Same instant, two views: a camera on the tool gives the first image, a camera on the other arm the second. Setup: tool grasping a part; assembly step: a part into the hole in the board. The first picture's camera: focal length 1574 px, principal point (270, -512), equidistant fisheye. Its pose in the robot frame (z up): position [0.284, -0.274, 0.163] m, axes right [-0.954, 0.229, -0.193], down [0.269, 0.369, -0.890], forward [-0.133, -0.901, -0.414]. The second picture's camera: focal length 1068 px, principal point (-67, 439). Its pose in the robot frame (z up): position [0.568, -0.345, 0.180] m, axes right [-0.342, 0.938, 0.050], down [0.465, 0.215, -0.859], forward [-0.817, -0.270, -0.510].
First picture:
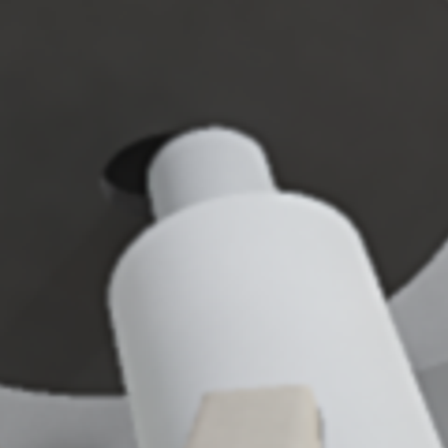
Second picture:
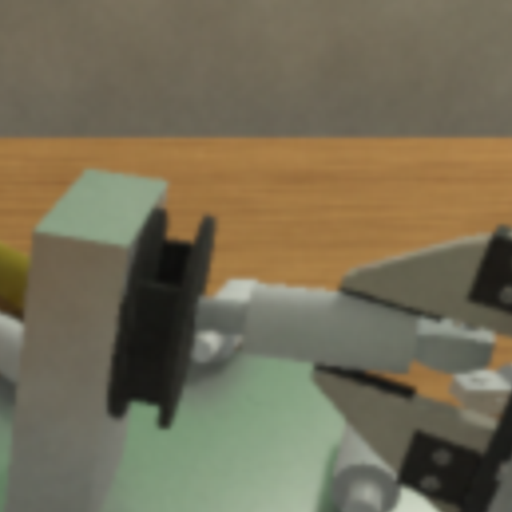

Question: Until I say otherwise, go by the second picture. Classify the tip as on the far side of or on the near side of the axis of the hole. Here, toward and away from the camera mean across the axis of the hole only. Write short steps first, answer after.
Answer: The second picture: tip at (197, 313), hole at (193, 317)
The first picture: tip at (206, 171), hole at (163, 176)
Let g be the gap along the axis, d the offset away from the second picture's camera, and s the offset downward in the second picture
s ≈ -1.1 mm
In the second picture it looks 0.7 mm out along the axis: 1.0 g + 0.06 d = 0.7
In the first picture it looks 3.5 mm across the axis (right is positive): 0.95 d - 0.31 s = 3.5
Solving: g = 0.5 mm, d = 3.3 mm
=> far side

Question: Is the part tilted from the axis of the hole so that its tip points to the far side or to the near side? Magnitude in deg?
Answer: far side, 2°

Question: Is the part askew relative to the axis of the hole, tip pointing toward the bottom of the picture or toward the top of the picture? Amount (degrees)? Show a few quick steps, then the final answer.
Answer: Tip at (197, 313)
50 mm back along its center line: (393, 335)
If it were straight, that would be at (389, 348)
The difference has a component of 13.3 px toward the top of the picture
At about 3.88 px/mm, that's 13.3 / 3.88 = 3.4 mm
Its tail end leans asin(3.4 / 50) = 4° that way, so its tip points toward the bottom of the picture
=> down, 4°

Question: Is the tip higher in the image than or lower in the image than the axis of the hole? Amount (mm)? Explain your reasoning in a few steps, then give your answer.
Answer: Tip at (197, 313), hole at (193, 317)
Gap along the axis ≈ 0.5 mm
Pushed straight in, it lands at (195, 313)
Its miss has a component of 3.9 px toward the top of the picture
Scale that way ≈ 3.69 px/mm
Offset = 3.9 / 3.69 = 1.1 mm
=> higher, 1.1 mm

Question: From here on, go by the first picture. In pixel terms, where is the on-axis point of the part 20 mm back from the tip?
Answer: (256, 347)

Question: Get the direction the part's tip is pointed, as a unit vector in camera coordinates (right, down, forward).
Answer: [-0.21, -0.30, 0.93]

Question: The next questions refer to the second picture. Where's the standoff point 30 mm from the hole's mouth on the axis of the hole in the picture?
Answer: (308, 337)

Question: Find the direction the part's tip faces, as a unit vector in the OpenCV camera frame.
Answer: [-0.94, -0.15, 0.31]

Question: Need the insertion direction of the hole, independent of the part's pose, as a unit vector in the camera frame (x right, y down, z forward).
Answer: [-0.94, -0.22, 0.27]

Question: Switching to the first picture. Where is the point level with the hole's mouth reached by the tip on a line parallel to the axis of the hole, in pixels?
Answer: (205, 166)
